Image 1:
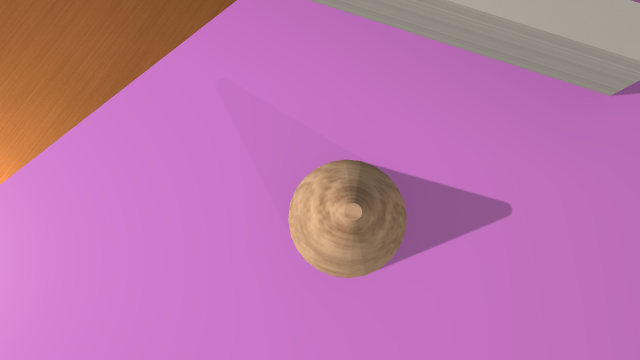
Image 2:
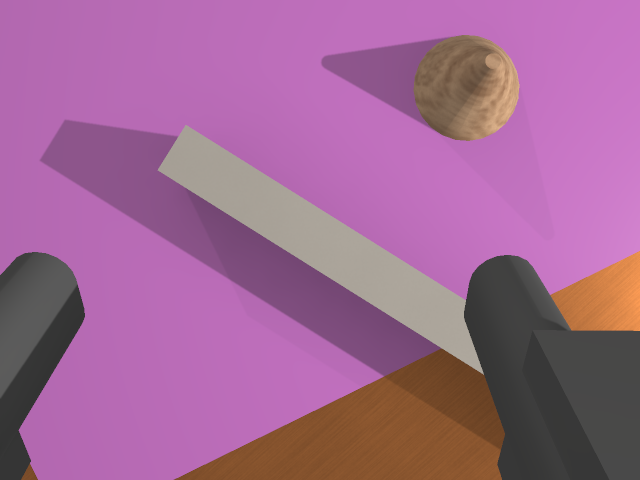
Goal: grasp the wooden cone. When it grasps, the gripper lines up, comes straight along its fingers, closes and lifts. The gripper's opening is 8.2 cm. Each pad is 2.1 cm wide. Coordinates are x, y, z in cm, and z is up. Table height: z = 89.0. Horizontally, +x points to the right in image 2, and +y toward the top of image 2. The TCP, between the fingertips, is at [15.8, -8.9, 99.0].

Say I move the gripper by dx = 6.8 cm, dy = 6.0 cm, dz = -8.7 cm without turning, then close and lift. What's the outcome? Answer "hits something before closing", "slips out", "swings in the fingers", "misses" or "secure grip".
slips out
